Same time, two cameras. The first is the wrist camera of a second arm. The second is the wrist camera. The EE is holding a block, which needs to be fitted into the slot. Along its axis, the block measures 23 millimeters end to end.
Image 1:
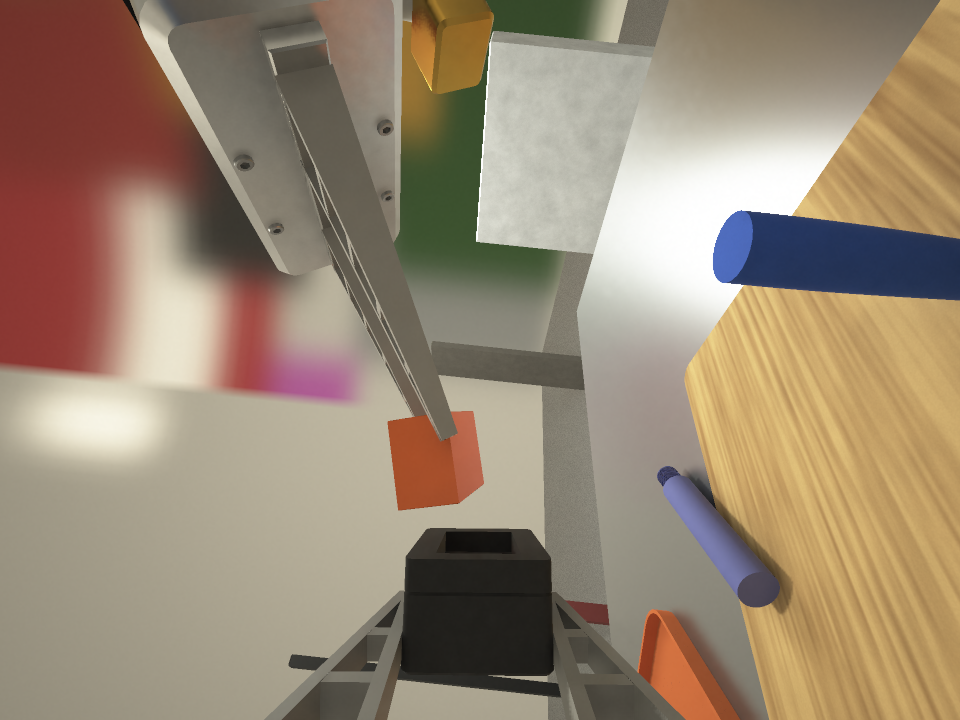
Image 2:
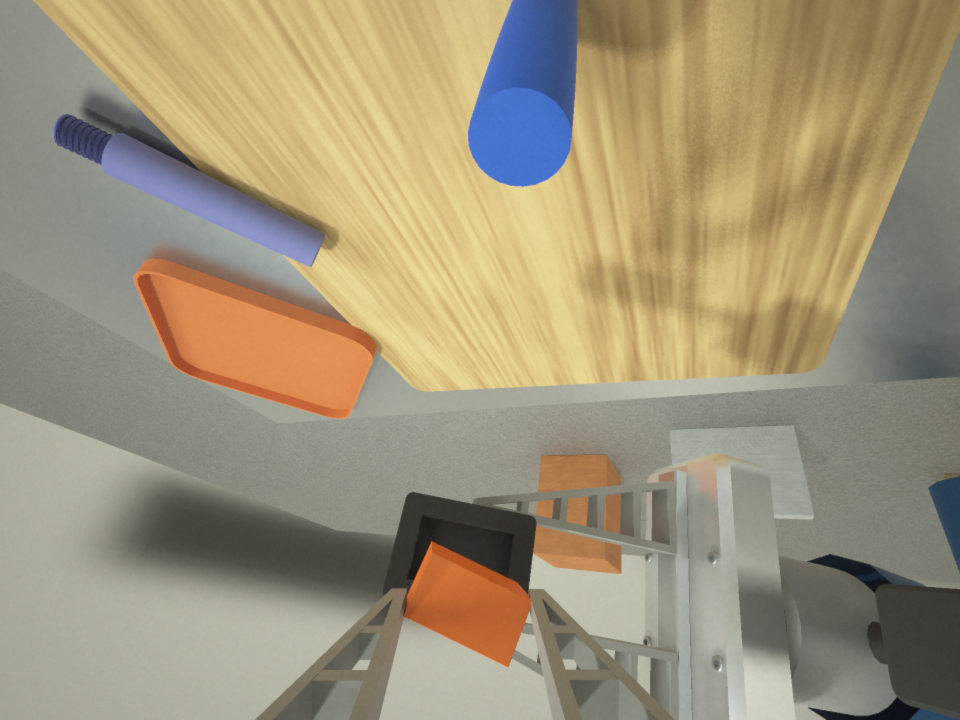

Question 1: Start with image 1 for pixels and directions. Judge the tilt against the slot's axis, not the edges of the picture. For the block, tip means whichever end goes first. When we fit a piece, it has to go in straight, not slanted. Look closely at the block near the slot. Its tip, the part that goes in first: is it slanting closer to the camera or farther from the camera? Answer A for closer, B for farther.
B

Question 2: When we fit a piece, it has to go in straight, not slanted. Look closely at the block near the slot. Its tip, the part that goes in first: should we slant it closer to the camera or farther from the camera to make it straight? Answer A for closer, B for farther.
A

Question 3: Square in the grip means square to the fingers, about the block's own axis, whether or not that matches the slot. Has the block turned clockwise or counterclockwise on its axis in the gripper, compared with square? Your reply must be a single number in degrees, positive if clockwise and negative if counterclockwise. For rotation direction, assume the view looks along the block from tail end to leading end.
24

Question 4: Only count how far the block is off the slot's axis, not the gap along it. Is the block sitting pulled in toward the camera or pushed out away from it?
Pulled in toward the camera, 1.4 mm.

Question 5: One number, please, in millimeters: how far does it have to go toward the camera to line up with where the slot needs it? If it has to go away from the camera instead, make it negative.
-1.4 mm

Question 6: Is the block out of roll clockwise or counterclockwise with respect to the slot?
Clockwise

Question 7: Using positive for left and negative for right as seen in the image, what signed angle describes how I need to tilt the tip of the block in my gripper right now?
9°
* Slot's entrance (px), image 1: [478, 541]
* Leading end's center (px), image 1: [445, 496]
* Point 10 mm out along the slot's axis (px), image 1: [478, 504]
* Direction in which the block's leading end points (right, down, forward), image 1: [0.15, 0.98, -0.14]
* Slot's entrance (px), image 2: [462, 555]
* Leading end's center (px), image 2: [463, 588]
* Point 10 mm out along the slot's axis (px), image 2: [463, 554]
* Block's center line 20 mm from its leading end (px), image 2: [468, 605]
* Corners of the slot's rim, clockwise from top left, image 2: [421, 513], [516, 532], [506, 599], [406, 579]
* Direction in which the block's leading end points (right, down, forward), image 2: [-0.10, 0.27, 0.96]
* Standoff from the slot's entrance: 12.3 mm
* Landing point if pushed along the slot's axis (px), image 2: [462, 587]
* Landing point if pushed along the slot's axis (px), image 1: [444, 541]
